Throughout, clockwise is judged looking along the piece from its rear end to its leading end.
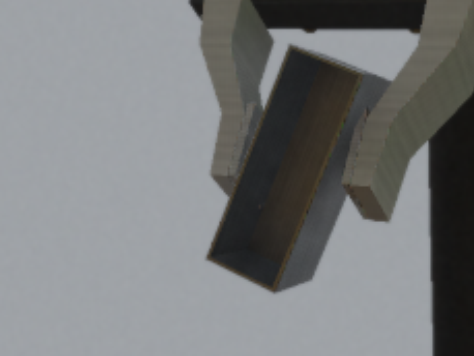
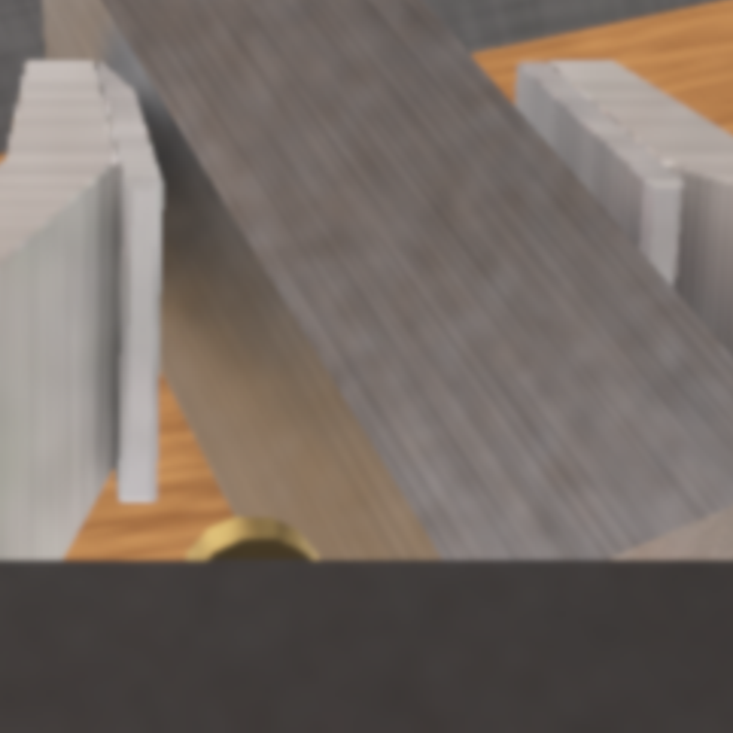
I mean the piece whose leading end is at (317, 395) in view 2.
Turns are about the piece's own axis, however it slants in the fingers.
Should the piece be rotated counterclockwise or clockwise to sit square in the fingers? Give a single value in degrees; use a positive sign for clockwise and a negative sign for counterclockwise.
+19

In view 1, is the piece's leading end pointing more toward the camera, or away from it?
toward

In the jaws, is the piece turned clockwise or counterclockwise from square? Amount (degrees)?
19° counterclockwise
